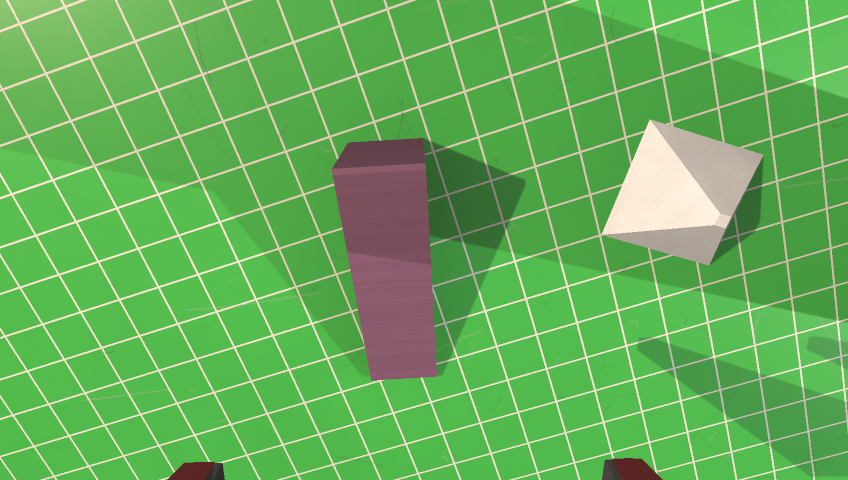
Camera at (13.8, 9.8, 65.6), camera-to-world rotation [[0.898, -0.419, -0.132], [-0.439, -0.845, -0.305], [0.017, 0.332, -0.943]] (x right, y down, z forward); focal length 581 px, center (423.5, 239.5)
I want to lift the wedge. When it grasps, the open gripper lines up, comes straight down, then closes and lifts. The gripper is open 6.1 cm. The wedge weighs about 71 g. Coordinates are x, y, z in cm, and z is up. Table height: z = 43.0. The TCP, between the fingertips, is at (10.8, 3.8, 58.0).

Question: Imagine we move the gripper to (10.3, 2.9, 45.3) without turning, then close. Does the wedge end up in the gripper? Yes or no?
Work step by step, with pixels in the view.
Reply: Open fingertips: (331, 253) and (494, 253)
Their height above the table: 2.3 cm
Way in: clear.
The fingers overlap it by 1.1 cm from their tips.
Width at the pads: 2.9 cm
Once gripped, the pads press on it head-on.
Weight: about 71 g
Center of mass: (391, 244), 0.2 cm horizontally from the middle of where it's gripped
The pads can hold that.
Answer: Yes

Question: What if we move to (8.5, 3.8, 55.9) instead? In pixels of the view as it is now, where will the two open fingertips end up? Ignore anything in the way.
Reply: (159, 442) and (463, 440)

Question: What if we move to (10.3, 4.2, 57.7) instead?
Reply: (190, 452) and (560, 449)

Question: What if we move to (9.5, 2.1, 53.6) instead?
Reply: (271, 417) and (521, 415)
